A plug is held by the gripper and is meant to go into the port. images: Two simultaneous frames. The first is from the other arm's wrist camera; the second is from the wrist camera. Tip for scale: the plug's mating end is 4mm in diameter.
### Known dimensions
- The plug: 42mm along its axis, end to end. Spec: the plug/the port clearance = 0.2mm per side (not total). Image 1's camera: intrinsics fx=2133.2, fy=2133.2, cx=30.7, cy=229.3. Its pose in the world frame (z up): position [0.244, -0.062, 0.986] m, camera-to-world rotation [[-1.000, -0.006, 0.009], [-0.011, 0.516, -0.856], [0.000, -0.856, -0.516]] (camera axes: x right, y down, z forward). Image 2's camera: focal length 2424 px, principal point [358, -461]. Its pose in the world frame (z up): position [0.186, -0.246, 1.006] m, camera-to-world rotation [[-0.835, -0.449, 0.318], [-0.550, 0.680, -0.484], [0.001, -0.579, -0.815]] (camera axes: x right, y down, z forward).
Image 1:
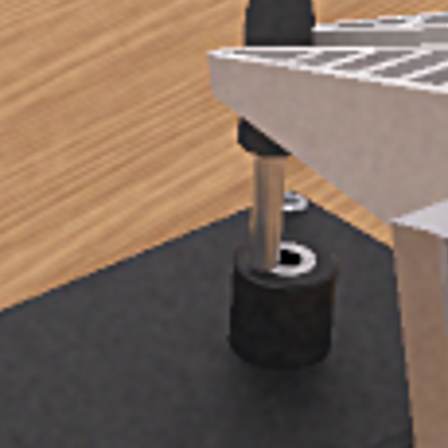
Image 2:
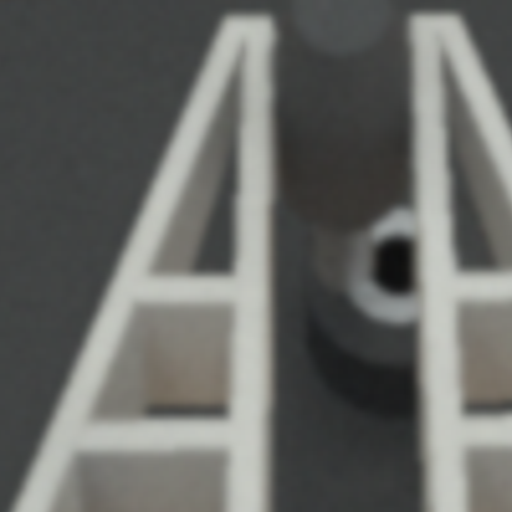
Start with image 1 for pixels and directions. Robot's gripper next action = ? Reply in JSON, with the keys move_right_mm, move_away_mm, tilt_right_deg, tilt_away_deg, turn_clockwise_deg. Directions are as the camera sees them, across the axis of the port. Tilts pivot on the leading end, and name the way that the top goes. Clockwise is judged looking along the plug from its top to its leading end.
{"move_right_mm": 2.7, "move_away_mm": 2.5, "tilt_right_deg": 0, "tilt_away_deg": 0, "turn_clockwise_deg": 0}
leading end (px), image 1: [263, 266]
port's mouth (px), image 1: [285, 258]
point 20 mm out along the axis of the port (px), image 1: [295, 120]
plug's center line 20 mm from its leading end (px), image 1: [272, 127]
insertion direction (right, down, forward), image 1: [0.00, 0.86, 0.52]
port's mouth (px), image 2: [398, 265]
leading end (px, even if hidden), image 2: [344, 266]
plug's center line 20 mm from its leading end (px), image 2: [343, 157]
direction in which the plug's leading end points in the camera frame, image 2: [0.00, 0.58, 0.82]
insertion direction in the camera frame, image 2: [0.00, 0.58, 0.82]
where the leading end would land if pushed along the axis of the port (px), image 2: [344, 266]
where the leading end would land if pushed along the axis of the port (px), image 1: [263, 267]

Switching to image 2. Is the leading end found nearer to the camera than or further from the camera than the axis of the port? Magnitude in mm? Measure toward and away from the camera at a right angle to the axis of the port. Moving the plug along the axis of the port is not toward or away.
0.2 mm nearer
